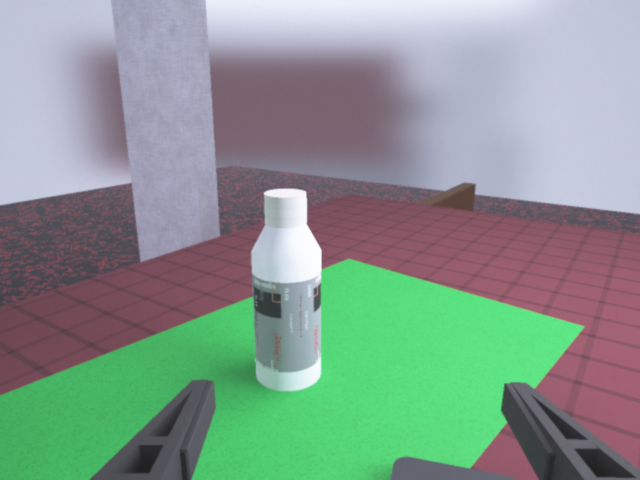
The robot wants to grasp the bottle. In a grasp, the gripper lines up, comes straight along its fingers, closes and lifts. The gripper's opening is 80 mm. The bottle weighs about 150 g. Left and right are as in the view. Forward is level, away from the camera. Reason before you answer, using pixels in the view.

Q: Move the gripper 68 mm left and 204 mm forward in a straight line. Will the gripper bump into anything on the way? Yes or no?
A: Path of the gripper's tip: (358, 395) to (236, 215)
Height above the table: 120 mm to 120 mm
After 203 mm, a finger hits the bottle at (301, 213).
Answer: Yes
